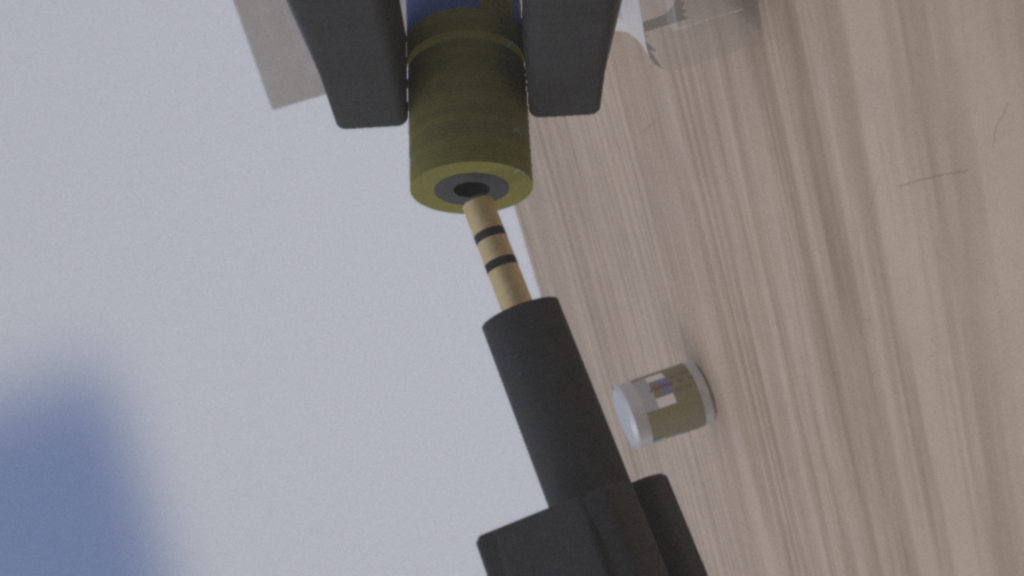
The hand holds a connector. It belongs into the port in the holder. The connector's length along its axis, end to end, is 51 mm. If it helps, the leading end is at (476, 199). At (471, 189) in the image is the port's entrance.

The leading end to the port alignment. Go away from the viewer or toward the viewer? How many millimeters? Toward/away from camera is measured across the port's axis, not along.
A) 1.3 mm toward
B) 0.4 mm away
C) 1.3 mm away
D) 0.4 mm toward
C
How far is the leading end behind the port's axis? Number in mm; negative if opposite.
-1.3
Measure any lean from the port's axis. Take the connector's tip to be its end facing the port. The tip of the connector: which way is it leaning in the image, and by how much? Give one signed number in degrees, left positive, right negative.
17.2°
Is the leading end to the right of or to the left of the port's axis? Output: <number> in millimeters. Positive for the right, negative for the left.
0.4
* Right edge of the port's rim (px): (490, 188)
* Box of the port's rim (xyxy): [453, 181, 490, 197]
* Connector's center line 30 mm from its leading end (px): (575, 457)
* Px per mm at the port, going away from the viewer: 3.8
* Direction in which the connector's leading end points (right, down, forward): [-0.35, -0.90, 0.27]
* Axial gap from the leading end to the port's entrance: 1.8 mm
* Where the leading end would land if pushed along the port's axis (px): (475, 184)
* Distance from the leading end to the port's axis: 1.4 mm
